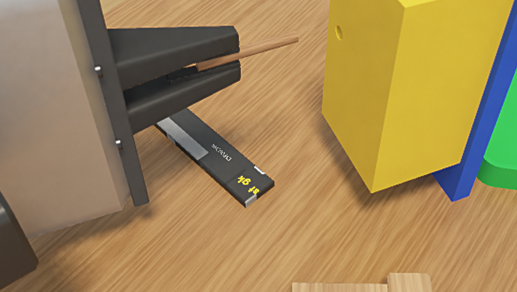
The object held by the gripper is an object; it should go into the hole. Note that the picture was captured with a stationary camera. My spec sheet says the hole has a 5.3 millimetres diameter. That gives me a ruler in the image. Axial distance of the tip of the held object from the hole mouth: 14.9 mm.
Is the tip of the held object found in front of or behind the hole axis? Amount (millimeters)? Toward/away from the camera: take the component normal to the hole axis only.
Behind, 5 mm
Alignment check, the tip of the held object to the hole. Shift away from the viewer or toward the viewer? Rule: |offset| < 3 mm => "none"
Toward
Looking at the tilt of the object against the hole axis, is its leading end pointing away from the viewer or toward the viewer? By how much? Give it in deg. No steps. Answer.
Toward, 1.7°
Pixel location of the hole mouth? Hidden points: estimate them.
(338,32)
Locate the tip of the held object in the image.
(296,36)
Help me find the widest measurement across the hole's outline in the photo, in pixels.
14 px
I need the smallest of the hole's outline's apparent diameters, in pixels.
5 px
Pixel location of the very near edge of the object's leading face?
(297,35)
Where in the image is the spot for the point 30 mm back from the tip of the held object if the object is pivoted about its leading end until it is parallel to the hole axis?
(218,55)
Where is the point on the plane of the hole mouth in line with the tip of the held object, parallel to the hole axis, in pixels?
(332,27)
